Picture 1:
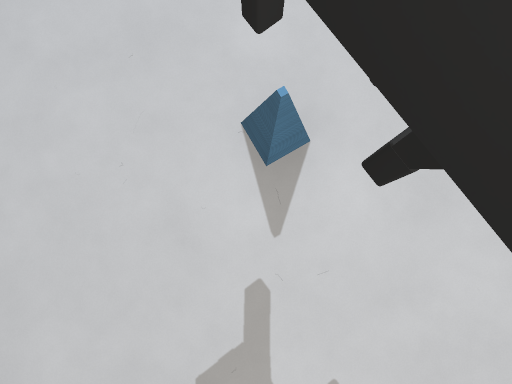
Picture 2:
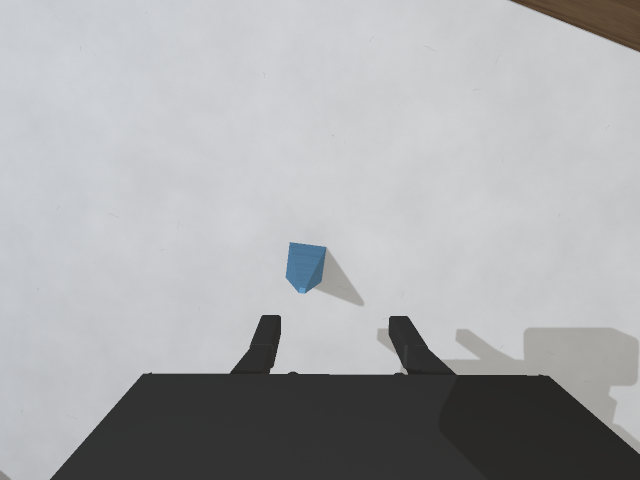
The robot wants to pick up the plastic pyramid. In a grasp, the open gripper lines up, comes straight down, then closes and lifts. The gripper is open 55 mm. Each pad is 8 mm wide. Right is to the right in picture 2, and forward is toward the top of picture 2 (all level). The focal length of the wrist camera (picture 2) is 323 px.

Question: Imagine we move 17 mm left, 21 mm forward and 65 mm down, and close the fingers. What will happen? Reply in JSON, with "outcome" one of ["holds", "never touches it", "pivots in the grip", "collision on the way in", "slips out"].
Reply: {"outcome": "never touches it"}

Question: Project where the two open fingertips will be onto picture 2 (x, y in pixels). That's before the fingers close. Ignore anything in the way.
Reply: (266, 254) and (345, 255)

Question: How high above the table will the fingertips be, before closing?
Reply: 51 mm
